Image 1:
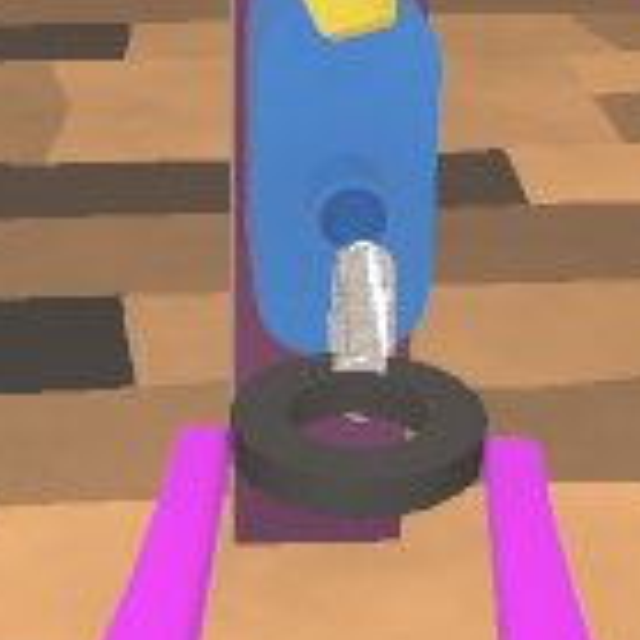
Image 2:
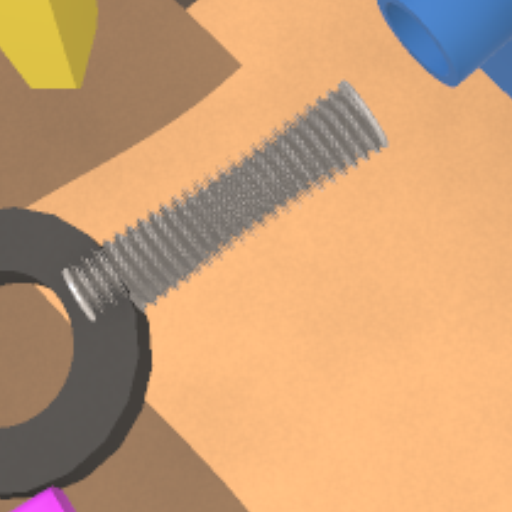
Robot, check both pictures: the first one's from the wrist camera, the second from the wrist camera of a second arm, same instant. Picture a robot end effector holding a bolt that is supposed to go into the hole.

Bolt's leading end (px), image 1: (364, 269)
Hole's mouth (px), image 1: (353, 219)
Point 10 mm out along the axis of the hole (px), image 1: (361, 247)
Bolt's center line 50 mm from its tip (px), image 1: (355, 473)
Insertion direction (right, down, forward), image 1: [-0.06, -0.45, 0.89]
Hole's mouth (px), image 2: (416, 39)
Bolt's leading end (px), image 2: (366, 112)
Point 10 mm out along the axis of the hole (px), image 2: (336, 107)
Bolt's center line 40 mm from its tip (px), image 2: (19, 345)
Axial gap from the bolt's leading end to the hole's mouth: 7.5 mm
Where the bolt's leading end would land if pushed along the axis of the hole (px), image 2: (424, 62)
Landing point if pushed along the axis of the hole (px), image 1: (357, 247)

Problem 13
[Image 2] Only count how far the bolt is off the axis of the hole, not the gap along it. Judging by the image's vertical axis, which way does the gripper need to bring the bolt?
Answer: Up

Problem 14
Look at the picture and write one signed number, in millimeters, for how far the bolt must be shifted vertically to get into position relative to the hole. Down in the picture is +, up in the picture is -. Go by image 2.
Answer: -2.1 mm

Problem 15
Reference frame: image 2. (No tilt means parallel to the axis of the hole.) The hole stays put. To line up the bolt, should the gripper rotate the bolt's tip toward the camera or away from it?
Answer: Rotate the tip 4.6° away from the camera.

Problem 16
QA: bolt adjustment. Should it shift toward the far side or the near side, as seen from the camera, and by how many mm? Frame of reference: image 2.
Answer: Near side, 3.4 mm

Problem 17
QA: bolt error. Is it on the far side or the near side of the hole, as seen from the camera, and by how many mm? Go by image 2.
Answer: Far side, 3.4 mm

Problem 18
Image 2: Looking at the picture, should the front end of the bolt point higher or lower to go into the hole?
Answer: higher
